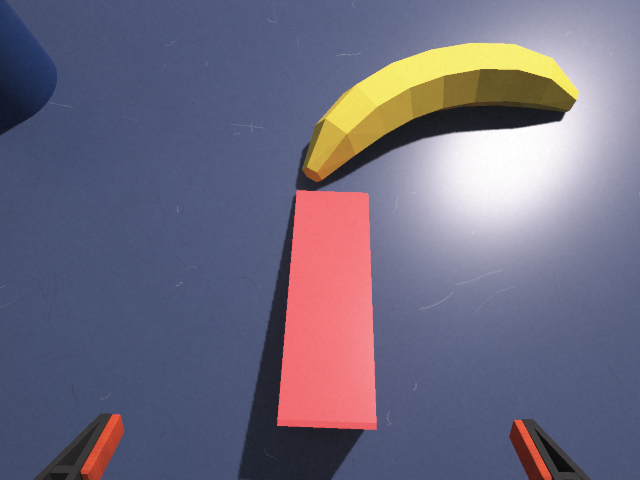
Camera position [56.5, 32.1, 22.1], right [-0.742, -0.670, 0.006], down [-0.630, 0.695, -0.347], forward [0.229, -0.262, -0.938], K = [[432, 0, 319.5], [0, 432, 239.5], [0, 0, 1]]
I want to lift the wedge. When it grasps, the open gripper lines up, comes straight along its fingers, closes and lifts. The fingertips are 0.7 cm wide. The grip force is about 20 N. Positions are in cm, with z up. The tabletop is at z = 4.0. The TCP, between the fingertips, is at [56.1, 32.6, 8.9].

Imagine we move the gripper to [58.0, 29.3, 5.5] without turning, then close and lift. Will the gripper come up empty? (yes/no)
no

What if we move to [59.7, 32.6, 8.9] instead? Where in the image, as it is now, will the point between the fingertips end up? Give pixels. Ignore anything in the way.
[226, 336]

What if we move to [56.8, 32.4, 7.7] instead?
[302, 401]
